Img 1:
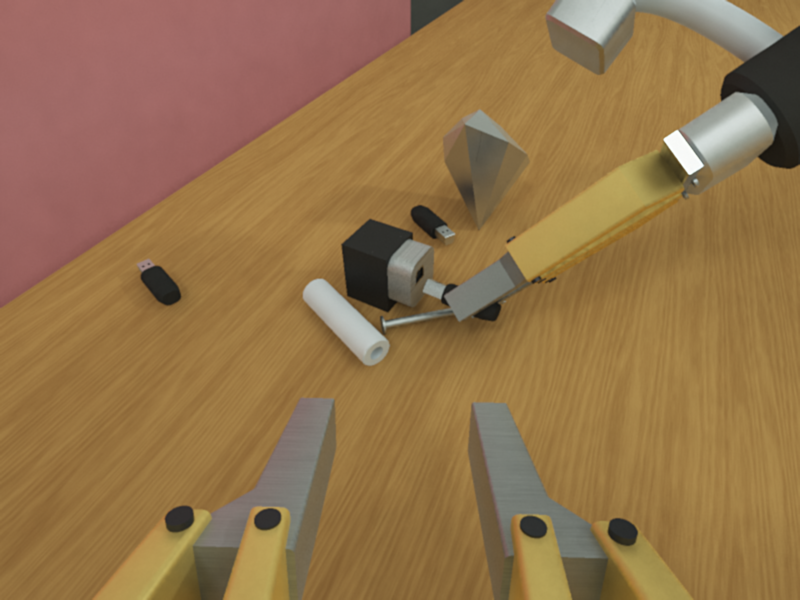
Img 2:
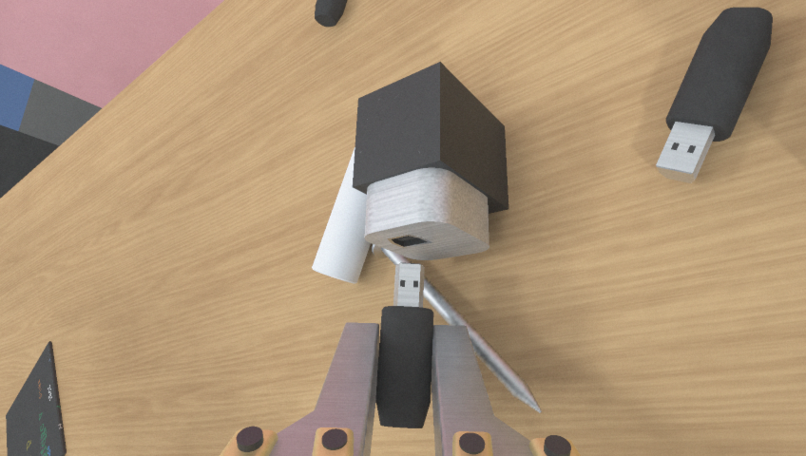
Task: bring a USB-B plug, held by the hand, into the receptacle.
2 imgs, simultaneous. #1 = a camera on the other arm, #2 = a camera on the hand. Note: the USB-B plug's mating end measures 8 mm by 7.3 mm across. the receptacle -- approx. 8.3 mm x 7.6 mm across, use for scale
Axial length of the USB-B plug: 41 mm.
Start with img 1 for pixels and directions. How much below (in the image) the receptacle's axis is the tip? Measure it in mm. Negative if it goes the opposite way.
+4.2
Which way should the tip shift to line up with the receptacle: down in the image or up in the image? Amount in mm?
4.2 mm up
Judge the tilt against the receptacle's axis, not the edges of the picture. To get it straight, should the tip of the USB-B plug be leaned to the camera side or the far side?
Lean it 1.6° to the camera side.
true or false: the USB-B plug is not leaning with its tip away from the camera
false
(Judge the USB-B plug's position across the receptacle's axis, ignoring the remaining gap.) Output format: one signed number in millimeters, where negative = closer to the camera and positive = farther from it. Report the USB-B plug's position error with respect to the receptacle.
1.3
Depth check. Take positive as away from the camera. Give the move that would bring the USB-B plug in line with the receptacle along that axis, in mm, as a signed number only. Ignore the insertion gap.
-1.3
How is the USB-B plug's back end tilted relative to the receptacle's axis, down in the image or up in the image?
Down
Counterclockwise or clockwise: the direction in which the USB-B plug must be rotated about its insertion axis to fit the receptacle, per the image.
counterclockwise
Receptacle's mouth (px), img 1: (419, 274)
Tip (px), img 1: (427, 285)
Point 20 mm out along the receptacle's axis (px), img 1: (452, 286)
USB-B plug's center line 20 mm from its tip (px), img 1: (460, 298)
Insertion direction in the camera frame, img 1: [-0.86, -0.34, 0.37]
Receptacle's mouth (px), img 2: (407, 241)
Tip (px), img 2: (410, 266)
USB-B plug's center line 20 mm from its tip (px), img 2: (406, 339)
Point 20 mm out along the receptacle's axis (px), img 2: (406, 314)
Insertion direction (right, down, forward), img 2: [0.03, -0.94, 0.33]
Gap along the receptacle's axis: 5.9 mm
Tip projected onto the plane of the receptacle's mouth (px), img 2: (410, 245)
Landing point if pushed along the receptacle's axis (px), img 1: (417, 281)
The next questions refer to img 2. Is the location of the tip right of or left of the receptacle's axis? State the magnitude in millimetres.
0.8 mm right
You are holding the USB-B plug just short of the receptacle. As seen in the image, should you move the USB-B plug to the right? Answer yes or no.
No
